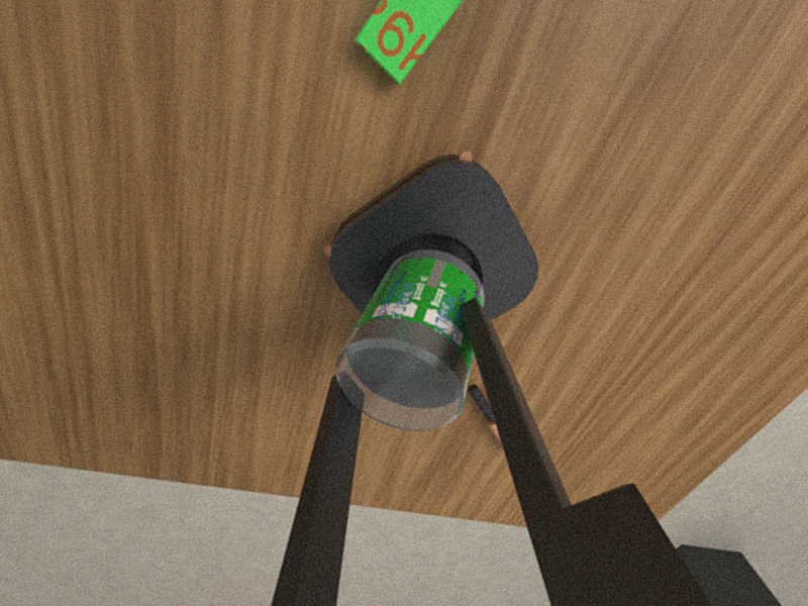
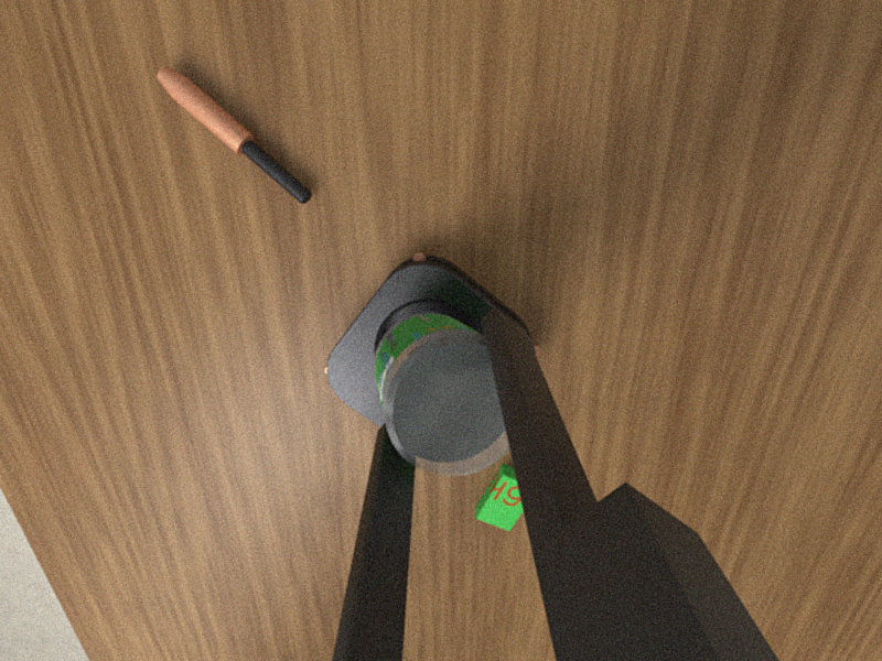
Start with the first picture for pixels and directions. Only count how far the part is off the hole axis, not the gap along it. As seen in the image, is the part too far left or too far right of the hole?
Too far right
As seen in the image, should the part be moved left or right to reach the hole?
Left
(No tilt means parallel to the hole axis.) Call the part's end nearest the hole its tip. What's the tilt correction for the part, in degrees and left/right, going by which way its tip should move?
20.6° left
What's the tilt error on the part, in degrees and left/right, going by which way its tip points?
20.6° right
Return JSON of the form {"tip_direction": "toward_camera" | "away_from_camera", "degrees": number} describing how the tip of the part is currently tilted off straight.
{"tip_direction": "toward_camera", "degrees": 2.3}
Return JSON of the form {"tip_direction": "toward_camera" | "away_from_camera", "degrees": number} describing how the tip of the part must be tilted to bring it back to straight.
{"tip_direction": "away_from_camera", "degrees": 2.3}
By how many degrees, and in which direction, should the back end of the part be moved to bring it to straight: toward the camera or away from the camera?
2.3°, toward the camera
